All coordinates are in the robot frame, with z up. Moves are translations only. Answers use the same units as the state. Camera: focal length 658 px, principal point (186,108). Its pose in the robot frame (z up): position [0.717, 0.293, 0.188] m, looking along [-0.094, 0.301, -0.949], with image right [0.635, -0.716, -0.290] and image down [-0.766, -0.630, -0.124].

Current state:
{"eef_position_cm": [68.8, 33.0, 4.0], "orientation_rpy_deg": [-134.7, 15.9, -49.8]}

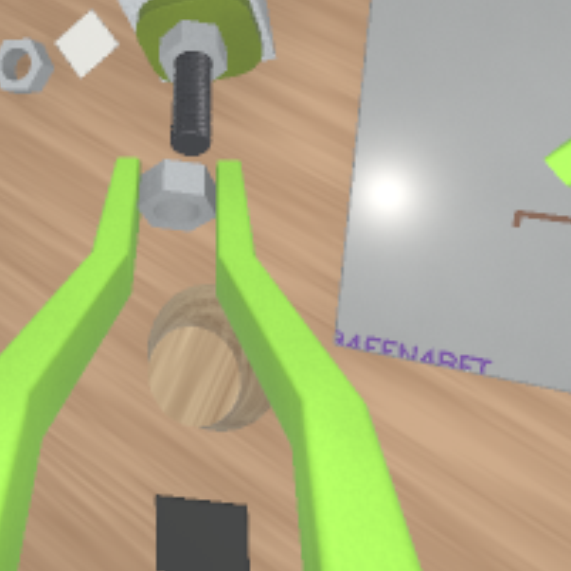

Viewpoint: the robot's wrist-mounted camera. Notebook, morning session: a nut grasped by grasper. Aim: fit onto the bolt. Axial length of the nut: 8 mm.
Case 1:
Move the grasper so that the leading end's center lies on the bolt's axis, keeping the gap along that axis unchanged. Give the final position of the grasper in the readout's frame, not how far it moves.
[69.1, 32.9, 4.1]

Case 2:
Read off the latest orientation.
[-134.7, 15.9, -49.8]
